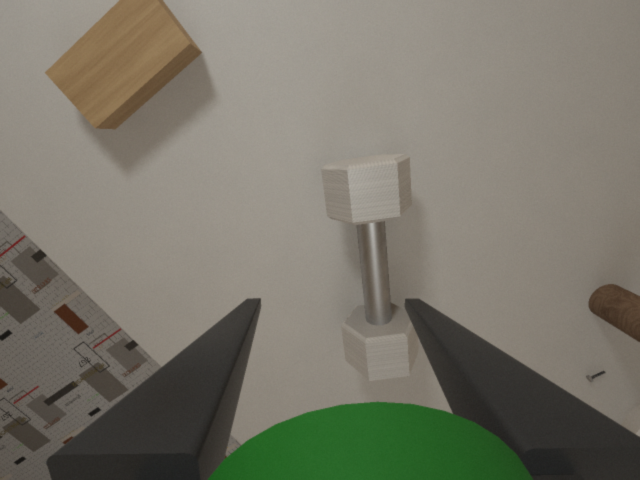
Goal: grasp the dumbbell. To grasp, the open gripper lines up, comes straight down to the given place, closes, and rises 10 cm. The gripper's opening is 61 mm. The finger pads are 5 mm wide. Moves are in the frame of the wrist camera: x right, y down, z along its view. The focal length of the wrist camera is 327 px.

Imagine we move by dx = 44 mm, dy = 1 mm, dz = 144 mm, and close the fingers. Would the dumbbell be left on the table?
Yes.

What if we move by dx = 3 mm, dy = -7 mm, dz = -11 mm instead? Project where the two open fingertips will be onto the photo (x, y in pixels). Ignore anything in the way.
(263, 289) and (418, 289)

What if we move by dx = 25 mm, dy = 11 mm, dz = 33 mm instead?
(319, 311) and (435, 311)

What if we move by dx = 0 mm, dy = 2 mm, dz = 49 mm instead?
(276, 289) and (382, 289)

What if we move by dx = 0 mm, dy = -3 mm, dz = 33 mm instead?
(272, 284) and (388, 284)

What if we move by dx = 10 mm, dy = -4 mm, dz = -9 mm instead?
(283, 296) and (436, 296)

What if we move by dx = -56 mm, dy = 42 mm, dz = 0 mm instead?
(127, 401) and (273, 400)

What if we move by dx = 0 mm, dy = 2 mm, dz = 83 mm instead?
(283, 282) and (373, 282)

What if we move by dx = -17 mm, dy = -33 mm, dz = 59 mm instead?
(249, 228) and (351, 229)
